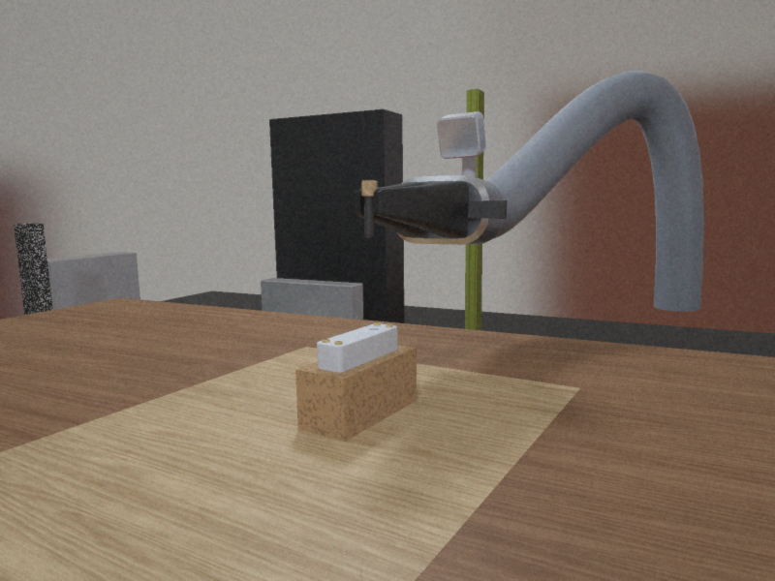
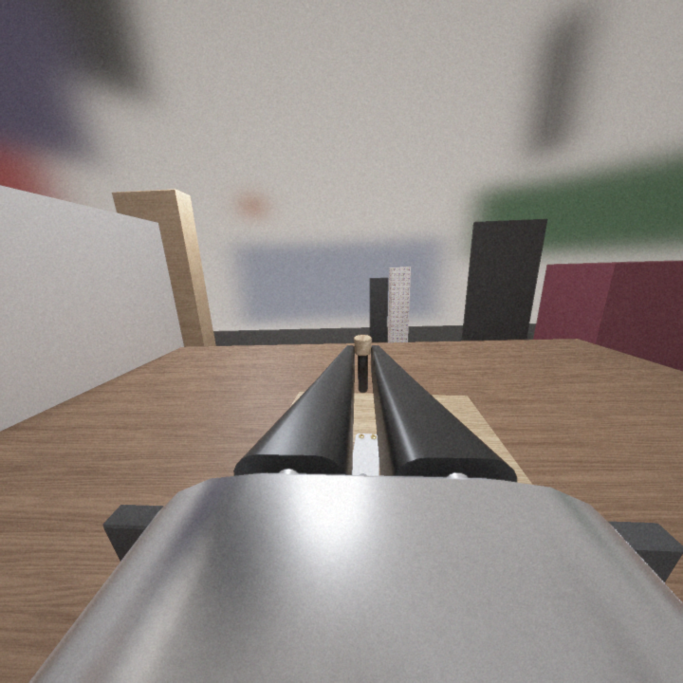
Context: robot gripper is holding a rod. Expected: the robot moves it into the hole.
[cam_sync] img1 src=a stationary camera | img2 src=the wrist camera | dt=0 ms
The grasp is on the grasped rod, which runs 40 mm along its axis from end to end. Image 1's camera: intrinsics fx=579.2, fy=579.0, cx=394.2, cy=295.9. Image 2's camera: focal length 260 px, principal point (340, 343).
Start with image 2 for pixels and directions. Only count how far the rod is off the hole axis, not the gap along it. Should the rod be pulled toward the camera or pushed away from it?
pulled
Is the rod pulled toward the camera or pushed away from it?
pushed
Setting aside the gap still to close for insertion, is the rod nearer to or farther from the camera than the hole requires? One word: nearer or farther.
farther
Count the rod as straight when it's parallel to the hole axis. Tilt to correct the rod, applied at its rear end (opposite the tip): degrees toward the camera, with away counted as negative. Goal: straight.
-4°
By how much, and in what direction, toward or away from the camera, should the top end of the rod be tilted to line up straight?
4° away from the camera
